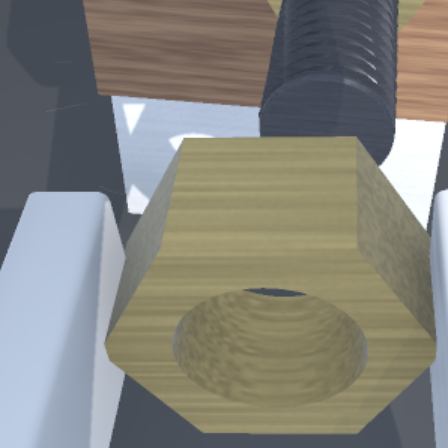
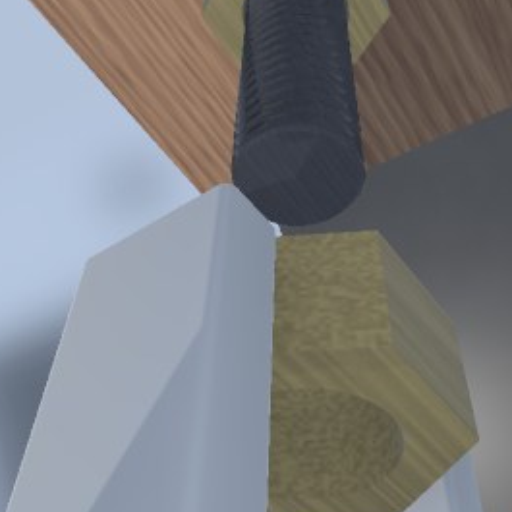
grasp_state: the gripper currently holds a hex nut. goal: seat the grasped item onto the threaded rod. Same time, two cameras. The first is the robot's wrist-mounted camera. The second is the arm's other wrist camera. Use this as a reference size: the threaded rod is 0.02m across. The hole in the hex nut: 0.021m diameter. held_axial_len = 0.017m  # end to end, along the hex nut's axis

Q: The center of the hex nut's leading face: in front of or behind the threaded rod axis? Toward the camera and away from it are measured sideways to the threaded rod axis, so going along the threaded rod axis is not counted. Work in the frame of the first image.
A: In front
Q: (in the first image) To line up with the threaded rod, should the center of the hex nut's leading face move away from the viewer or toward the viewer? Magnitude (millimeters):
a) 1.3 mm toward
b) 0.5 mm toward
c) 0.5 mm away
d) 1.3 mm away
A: d
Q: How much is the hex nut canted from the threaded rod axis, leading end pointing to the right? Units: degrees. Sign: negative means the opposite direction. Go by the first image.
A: -2.7
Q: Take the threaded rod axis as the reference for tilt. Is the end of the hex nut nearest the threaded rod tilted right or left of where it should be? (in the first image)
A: left
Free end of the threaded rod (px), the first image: (326, 135)
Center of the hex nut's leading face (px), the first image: (279, 240)
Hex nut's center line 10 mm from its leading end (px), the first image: (274, 303)
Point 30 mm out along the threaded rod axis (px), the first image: (309, 291)
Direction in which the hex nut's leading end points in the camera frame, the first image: [0.02, -0.72, 0.69]
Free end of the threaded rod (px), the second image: (297, 181)
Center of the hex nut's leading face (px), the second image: (305, 328)
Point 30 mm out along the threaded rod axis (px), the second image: (300, 349)
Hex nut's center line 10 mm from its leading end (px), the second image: (306, 394)
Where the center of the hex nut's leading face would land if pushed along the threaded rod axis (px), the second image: (302, 203)
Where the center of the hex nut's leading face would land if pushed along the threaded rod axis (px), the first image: (296, 123)
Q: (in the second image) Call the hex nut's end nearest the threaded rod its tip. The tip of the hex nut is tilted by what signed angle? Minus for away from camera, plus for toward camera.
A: -2.8°
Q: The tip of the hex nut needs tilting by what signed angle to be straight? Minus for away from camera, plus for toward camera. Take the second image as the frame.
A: +2.8°
